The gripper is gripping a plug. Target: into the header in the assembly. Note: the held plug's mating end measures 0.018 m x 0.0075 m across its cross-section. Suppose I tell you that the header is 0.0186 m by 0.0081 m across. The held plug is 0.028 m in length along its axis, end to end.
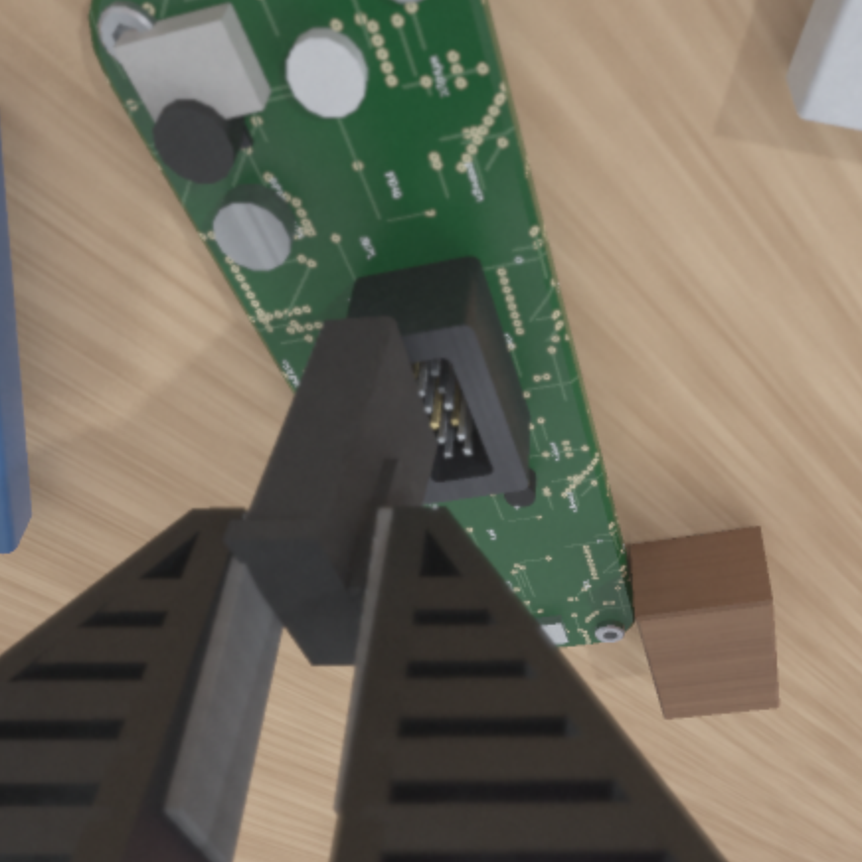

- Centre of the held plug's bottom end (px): [384, 386]
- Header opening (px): [440, 424]
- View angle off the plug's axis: 45°
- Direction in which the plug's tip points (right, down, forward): [0.10, -0.81, 0.58]
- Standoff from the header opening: 3.4 mm
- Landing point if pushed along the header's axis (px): [388, 365]
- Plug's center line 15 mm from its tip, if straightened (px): [365, 492]
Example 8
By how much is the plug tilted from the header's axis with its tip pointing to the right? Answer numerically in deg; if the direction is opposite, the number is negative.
+5
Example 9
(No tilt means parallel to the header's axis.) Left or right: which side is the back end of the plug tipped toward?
Left
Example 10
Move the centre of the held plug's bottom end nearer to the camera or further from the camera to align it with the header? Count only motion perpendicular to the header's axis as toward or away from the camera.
Further
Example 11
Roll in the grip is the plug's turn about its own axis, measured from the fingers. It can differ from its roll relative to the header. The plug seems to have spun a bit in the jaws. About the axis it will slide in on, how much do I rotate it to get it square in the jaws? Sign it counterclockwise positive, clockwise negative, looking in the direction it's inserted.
-8°
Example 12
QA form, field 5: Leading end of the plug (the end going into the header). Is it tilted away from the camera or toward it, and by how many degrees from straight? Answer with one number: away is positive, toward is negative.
-2°
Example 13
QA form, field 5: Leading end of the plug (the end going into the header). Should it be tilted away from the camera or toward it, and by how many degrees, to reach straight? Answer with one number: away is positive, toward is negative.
2°
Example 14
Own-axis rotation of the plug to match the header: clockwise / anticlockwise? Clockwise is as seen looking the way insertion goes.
Anticlockwise
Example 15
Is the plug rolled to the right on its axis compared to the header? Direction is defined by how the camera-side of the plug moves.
Yes
